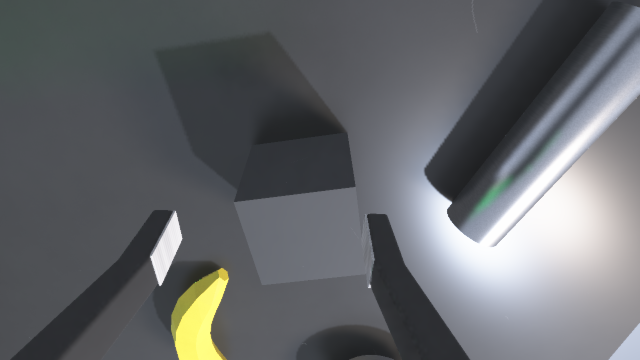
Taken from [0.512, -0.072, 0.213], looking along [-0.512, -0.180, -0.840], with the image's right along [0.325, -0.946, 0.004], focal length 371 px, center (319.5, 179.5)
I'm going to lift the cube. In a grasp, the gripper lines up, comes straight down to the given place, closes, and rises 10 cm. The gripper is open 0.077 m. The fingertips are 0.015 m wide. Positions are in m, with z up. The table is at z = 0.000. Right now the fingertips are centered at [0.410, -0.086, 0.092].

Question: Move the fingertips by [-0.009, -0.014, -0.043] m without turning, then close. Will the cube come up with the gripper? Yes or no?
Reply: Yes

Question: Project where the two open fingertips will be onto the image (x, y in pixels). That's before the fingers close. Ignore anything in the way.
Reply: [228, 192] and [371, 194]

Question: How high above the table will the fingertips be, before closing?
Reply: 0.050 m

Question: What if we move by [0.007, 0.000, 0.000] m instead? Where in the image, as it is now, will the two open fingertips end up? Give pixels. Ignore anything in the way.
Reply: [181, 212] and [369, 215]

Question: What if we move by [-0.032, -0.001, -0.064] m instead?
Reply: [206, 195] and [333, 198]

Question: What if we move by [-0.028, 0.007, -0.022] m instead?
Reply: [170, 233] and [323, 235]
